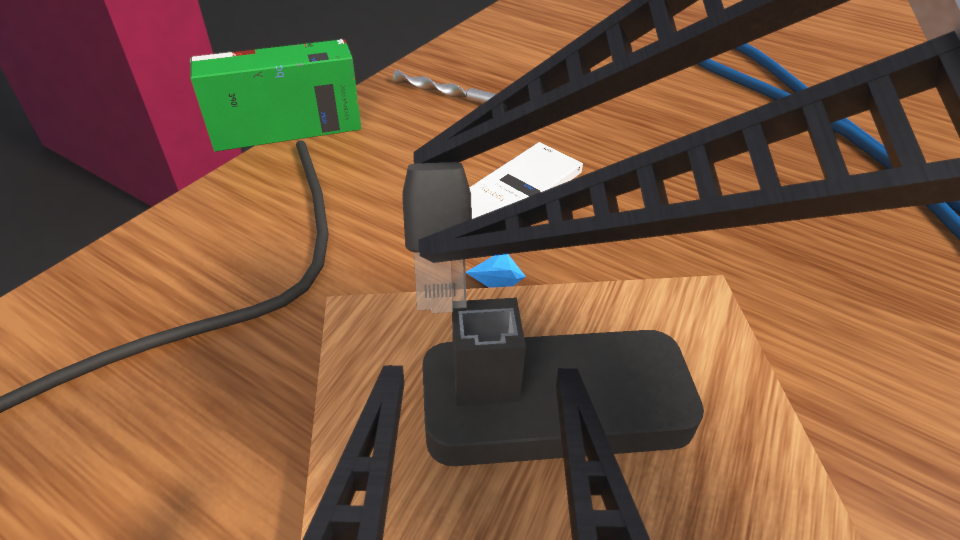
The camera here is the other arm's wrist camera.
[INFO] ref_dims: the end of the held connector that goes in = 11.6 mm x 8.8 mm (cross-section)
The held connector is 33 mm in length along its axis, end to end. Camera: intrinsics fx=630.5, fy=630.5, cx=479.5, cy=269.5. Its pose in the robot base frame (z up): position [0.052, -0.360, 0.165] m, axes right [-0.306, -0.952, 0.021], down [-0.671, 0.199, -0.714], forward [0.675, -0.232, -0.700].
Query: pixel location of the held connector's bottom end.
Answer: [441, 304]
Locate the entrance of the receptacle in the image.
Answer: [487, 323]
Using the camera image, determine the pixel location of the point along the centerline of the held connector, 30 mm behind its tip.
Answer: [436, 180]
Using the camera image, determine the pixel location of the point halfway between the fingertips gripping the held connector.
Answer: [423, 206]
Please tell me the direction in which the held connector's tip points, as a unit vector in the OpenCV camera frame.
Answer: [0.02, 0.94, 0.34]
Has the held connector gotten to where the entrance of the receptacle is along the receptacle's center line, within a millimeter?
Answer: No
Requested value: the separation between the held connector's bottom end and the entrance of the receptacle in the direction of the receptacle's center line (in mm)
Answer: 8.5 mm
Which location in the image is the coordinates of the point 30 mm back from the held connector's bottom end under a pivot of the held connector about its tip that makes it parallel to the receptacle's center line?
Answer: [438, 206]
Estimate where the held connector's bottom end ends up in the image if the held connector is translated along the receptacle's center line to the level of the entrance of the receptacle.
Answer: [441, 327]
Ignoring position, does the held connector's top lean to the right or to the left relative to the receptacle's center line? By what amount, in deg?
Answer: Left, 2 degrees
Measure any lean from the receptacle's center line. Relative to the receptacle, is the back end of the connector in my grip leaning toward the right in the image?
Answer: No
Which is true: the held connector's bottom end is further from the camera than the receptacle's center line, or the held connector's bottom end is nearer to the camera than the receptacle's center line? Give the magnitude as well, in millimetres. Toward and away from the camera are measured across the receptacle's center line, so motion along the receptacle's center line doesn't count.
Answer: Nearer, 1.5 mm
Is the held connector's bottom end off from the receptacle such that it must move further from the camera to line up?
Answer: Yes
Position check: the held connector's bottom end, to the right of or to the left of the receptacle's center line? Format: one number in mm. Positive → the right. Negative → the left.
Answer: -11.5
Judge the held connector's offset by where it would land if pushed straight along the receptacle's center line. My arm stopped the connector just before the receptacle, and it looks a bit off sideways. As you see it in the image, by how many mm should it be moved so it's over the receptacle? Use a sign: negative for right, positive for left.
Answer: -11.5 mm
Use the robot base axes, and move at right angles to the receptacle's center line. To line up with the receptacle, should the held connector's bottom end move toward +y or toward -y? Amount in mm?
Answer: -y, 11.4 mm
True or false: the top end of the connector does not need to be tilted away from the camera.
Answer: True
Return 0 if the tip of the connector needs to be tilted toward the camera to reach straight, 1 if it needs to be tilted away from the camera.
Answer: 1
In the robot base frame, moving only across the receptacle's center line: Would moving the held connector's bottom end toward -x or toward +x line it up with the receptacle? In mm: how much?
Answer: -x, 1.9 mm
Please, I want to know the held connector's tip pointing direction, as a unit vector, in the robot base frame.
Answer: [-0.41, 0.09, -0.91]
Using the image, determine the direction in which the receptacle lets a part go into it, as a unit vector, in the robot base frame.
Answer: [0.00, 0.00, -1.00]
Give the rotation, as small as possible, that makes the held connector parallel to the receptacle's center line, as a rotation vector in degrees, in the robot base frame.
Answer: [-6, -24, 0]
